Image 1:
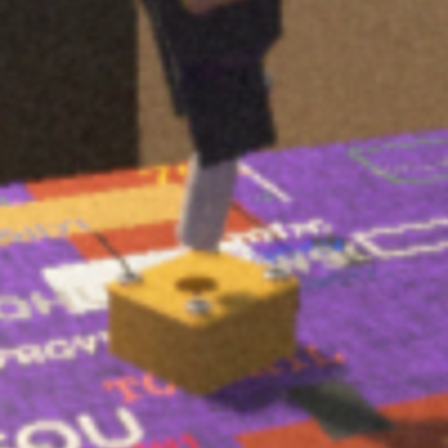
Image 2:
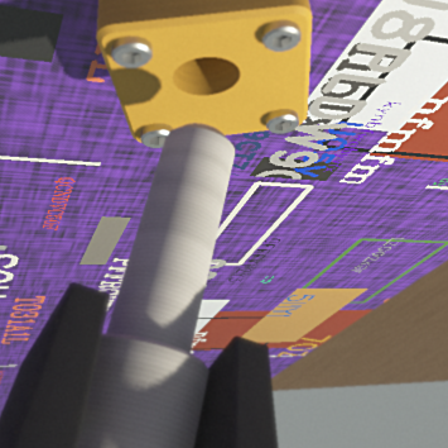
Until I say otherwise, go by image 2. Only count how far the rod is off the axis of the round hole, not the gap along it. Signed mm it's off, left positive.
1.3 mm
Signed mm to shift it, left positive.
-1.3 mm
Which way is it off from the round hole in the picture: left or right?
Left
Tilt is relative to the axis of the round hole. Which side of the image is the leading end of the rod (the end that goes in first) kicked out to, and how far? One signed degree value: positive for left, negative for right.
-16.3°
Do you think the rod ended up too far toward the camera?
Yes
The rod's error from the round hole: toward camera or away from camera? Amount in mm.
Toward camera, 0.8 mm.
